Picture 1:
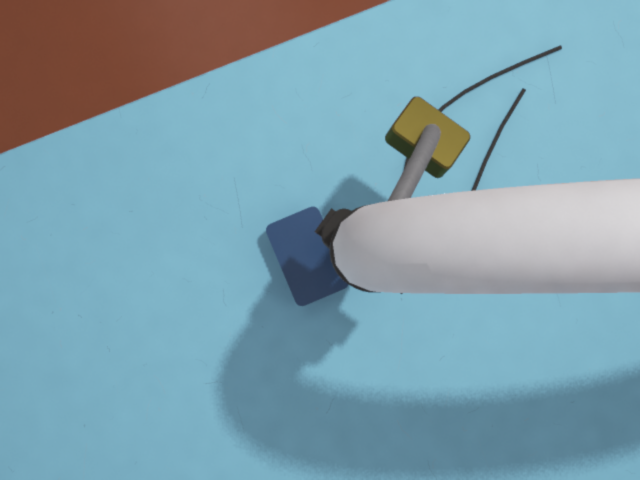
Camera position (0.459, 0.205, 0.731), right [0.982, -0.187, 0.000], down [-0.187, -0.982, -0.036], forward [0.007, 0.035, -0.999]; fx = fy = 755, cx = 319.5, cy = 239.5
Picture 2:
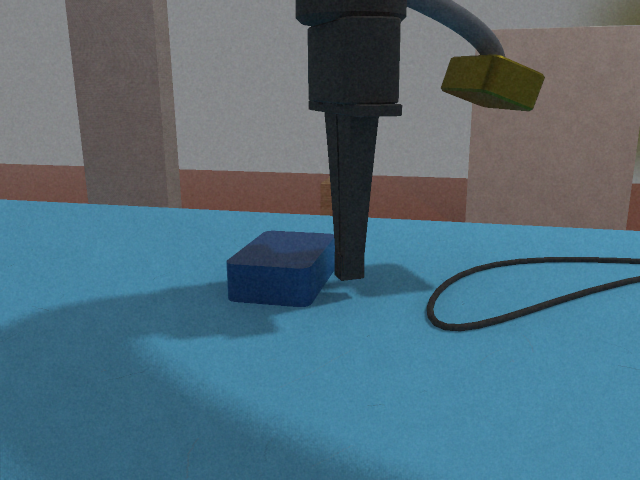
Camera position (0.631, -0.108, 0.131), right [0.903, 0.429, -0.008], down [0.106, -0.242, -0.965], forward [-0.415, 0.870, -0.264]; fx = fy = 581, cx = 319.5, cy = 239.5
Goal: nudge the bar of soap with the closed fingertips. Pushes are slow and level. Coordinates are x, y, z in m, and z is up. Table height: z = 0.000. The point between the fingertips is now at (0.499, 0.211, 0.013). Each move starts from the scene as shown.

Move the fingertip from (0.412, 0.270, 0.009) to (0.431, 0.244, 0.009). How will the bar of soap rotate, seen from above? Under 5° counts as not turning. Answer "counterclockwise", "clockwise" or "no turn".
no turn

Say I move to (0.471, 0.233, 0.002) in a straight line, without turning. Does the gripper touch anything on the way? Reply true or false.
true

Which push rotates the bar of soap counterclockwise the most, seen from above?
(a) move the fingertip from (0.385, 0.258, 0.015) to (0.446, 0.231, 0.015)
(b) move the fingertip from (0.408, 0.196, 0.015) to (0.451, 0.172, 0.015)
(b)

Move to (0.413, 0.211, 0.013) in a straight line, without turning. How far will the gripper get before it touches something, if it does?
About 0.010 m

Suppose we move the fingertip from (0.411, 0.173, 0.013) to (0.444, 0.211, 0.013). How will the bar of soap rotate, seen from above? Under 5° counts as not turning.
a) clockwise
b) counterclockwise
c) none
b

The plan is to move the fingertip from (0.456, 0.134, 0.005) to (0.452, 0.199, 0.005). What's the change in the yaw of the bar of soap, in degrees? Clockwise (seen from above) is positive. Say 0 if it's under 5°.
0

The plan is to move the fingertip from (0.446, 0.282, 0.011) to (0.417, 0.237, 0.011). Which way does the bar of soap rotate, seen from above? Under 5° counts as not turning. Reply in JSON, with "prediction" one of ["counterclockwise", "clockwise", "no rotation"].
{"prediction": "counterclockwise"}

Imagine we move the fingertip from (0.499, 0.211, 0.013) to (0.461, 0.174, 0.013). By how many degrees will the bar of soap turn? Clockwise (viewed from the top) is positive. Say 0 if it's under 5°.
32

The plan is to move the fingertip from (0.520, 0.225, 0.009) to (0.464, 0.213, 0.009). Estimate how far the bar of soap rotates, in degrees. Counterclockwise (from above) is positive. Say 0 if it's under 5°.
-7

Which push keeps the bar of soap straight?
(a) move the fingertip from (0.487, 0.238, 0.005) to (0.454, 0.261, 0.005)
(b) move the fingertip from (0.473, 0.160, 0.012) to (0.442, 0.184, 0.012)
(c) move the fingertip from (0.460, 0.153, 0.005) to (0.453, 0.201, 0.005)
(c)
